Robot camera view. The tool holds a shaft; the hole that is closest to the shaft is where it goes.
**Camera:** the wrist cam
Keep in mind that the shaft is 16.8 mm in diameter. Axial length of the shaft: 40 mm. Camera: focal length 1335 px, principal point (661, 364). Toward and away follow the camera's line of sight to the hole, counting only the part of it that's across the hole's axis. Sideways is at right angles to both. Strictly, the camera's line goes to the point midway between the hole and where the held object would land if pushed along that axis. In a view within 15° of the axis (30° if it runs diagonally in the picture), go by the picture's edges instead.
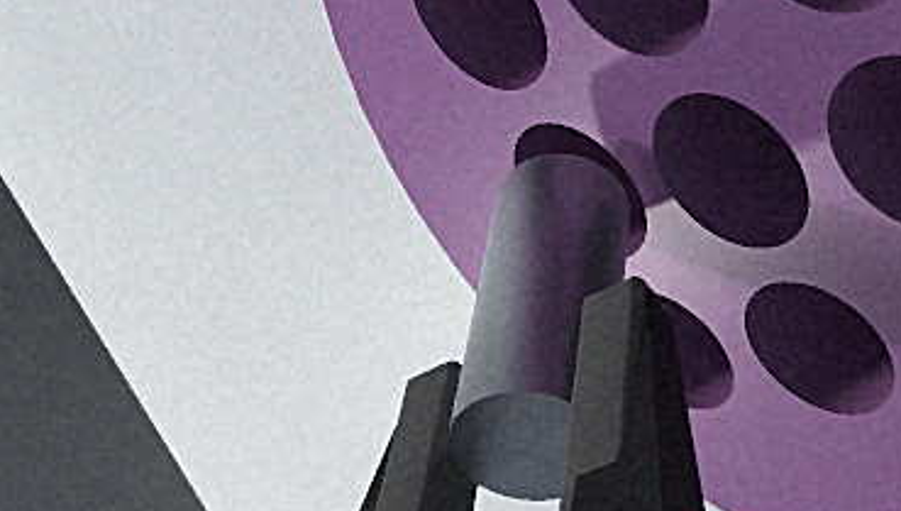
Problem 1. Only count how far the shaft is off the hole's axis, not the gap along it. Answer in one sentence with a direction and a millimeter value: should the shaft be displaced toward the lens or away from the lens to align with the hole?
It should be displaced 4.7 mm away from the lens.
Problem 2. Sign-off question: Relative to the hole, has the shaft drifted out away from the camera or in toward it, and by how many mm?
In toward the camera, 4.7 mm
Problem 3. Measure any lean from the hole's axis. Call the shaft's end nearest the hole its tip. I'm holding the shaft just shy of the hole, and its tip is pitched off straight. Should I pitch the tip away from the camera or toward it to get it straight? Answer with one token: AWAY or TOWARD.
TOWARD
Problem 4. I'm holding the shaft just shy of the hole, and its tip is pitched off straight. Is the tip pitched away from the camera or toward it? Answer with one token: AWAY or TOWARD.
AWAY
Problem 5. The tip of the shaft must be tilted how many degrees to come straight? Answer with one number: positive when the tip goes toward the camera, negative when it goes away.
+23°
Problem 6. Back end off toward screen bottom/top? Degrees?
Toward screen bottom, 22°
